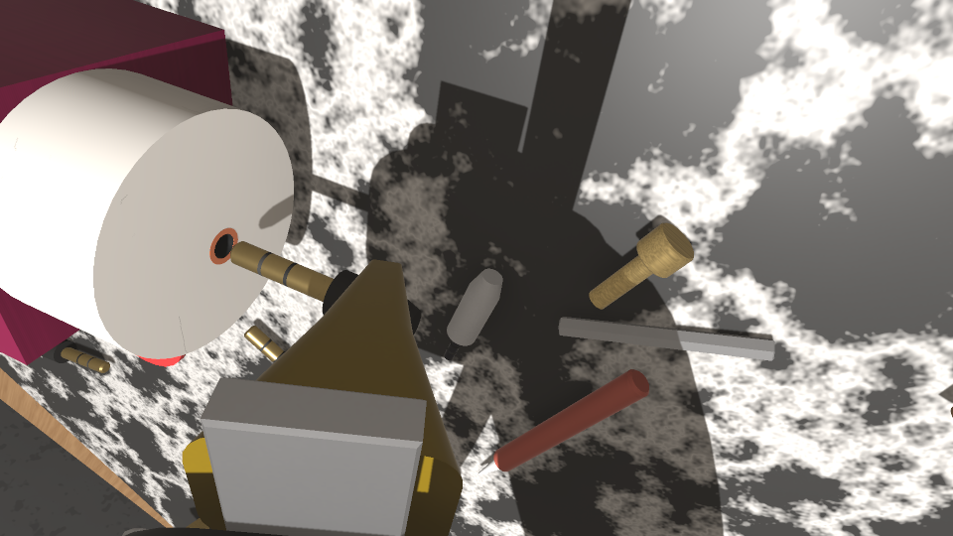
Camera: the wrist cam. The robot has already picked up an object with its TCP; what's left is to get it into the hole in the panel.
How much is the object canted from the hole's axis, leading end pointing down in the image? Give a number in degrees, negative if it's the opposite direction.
-1
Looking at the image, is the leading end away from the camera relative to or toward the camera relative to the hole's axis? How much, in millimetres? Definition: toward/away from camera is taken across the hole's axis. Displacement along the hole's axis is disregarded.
0 mm
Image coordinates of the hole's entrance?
(224,246)
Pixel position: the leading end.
(236,251)
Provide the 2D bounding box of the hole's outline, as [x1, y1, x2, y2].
[214, 233, 233, 258]
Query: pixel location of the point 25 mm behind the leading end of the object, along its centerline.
(319,286)
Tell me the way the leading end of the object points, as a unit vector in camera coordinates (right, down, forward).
[-0.92, -0.36, 0.18]
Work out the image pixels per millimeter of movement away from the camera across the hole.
2.4
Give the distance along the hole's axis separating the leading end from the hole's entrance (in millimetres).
4 mm
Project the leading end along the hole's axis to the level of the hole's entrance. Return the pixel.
(224,246)
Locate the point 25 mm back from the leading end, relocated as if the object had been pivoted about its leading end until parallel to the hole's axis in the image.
(320,285)
